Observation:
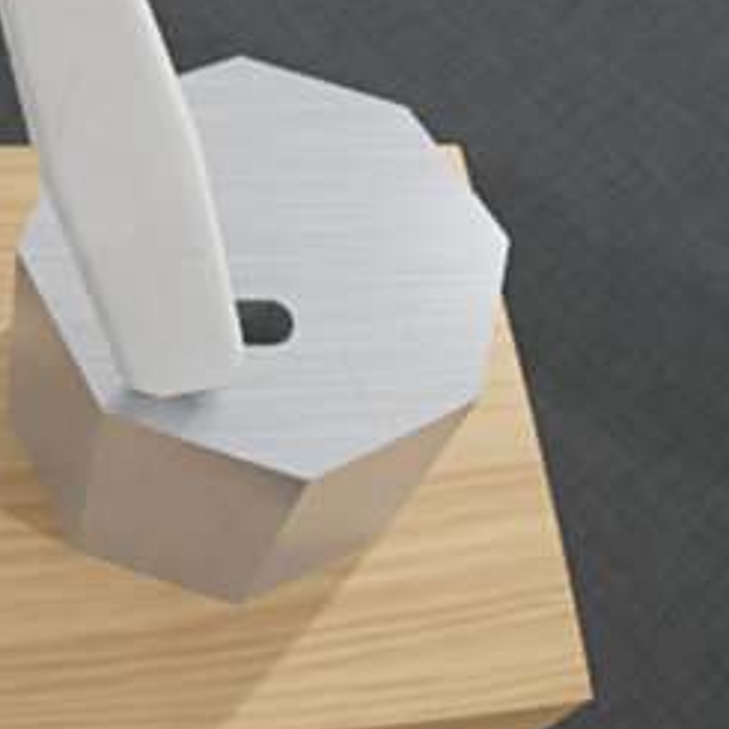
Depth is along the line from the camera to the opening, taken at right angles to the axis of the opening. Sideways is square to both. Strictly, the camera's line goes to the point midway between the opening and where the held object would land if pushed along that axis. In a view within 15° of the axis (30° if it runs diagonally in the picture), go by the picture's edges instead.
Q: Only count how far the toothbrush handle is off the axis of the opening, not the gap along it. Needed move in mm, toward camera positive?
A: -8.9 mm
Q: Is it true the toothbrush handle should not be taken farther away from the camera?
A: No
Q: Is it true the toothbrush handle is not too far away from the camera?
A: Yes
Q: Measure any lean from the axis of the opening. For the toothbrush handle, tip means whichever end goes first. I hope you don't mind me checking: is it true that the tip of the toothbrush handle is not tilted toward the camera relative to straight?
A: Yes
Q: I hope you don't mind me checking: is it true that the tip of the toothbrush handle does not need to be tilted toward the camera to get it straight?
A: No
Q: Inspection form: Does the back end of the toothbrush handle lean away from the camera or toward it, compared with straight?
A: The back end leans 7° toward the camera.
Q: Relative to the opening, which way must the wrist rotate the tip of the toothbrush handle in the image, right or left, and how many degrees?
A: Left, 14 degrees
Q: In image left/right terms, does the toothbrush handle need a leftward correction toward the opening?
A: No
